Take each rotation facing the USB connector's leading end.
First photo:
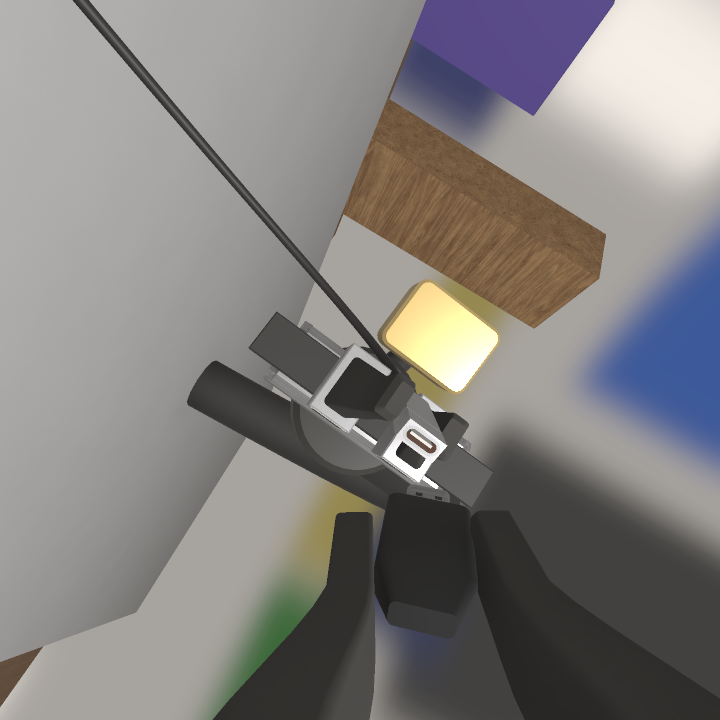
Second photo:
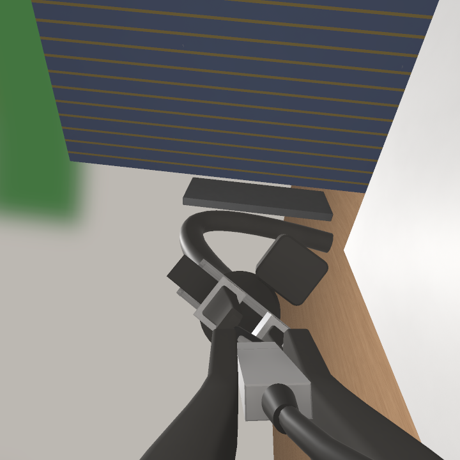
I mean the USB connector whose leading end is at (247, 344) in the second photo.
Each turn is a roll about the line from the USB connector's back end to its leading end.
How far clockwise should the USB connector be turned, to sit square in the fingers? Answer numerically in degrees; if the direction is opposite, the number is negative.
8
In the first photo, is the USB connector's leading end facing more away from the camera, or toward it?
away
